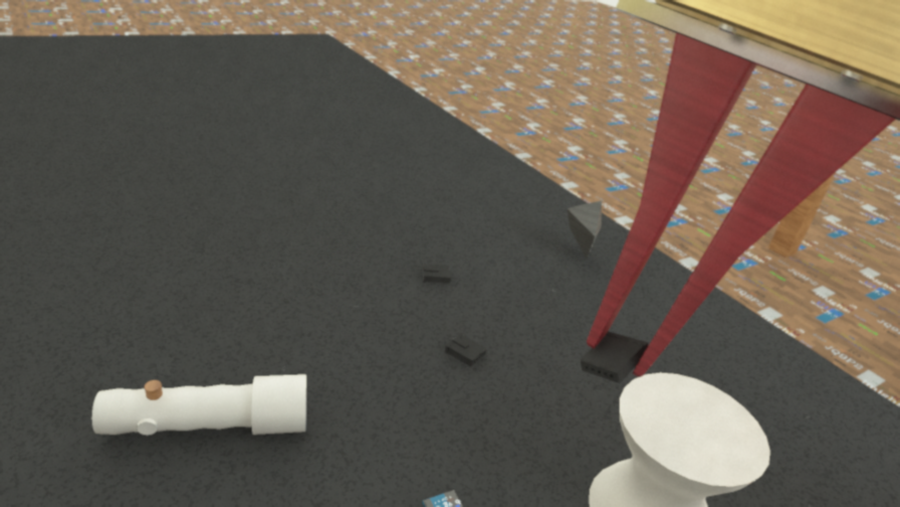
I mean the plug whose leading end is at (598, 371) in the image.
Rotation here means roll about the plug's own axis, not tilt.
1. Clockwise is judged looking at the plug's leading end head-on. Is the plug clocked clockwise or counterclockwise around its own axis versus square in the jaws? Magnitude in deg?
counterclockwise, 28°
